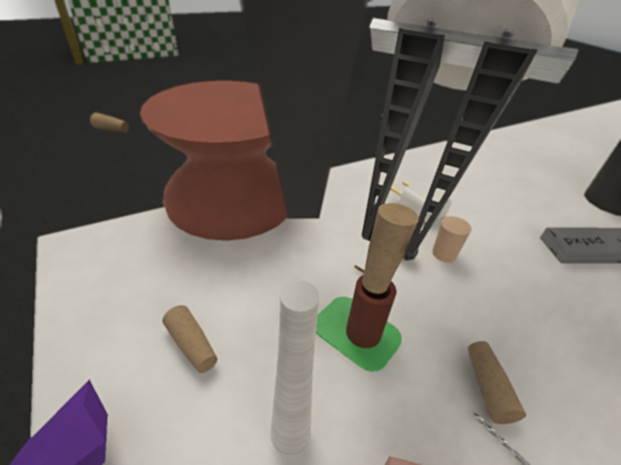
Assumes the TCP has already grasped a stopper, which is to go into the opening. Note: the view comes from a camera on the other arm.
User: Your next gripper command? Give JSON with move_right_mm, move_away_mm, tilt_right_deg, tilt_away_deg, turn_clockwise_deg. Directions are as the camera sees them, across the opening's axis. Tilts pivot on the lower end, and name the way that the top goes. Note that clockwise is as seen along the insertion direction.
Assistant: {"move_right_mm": 1.2, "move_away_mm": 17.2, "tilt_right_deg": -2, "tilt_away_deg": -6, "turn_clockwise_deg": 0}

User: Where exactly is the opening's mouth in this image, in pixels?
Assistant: (376, 288)

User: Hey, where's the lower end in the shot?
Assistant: (374, 284)

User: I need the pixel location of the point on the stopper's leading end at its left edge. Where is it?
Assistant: (362, 279)

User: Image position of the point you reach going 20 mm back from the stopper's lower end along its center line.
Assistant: (384, 254)

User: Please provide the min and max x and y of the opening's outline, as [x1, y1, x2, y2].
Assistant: [361, 276, 390, 299]

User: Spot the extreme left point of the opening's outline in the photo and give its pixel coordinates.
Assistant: (361, 283)

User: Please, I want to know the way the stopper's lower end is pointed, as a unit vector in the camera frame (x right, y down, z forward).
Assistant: [-0.12, 0.80, 0.59]

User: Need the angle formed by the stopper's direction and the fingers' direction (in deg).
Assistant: 44

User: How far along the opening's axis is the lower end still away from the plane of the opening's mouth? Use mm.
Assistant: 21 mm

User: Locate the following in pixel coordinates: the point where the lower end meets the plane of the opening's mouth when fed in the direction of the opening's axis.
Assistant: (367, 309)

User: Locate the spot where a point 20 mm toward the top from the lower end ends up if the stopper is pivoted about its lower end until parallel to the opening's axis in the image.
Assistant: (382, 256)
